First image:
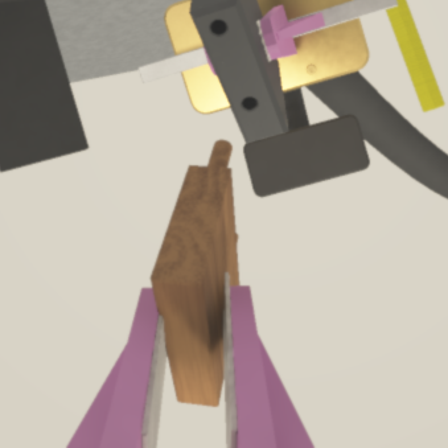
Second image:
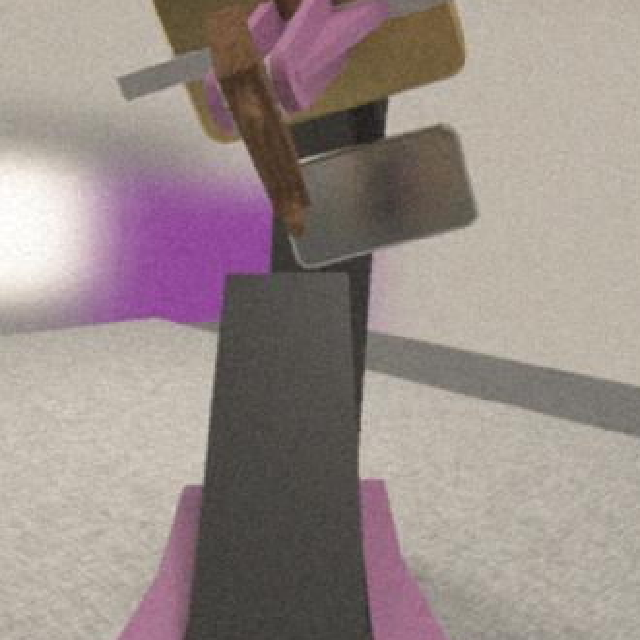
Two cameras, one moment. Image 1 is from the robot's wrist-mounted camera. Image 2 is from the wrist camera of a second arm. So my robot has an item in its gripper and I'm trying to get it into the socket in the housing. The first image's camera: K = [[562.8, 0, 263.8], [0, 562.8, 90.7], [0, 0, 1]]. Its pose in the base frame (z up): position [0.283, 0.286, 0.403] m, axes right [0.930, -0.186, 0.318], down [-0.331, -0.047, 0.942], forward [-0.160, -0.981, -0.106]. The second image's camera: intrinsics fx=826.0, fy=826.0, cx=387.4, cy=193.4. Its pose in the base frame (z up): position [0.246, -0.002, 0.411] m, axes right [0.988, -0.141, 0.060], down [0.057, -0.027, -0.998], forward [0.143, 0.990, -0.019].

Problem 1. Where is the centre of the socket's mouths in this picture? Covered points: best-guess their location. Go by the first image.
(234, 67)

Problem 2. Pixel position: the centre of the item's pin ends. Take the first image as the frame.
(227, 192)

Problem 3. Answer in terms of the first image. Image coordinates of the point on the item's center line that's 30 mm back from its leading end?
(197, 310)

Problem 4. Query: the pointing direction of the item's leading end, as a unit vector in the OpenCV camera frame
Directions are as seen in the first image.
[0.13, -0.58, 0.80]

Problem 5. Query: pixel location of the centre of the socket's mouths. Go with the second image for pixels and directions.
(282, 409)

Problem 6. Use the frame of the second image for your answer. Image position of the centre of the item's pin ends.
(276, 181)

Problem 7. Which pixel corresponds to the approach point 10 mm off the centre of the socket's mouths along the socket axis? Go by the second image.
(283, 356)

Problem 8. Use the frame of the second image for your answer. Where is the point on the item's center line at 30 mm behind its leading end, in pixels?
(255, 99)

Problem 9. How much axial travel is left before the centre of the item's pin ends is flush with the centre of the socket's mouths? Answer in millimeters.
52.7 mm

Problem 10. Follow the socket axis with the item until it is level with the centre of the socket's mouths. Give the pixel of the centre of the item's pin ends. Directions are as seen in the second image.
(266, 405)

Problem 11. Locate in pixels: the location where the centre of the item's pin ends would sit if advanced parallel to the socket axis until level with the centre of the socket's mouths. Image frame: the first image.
(228, 72)

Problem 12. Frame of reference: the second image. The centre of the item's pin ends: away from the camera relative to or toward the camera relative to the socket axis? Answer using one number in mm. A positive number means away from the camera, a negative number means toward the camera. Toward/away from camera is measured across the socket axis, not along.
-1.0

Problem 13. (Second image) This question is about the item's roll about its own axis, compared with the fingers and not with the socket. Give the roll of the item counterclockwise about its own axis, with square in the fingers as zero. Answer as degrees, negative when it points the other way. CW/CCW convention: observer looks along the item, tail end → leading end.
5

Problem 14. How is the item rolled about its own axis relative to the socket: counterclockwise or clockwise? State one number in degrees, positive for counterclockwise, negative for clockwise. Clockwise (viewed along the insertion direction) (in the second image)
-17
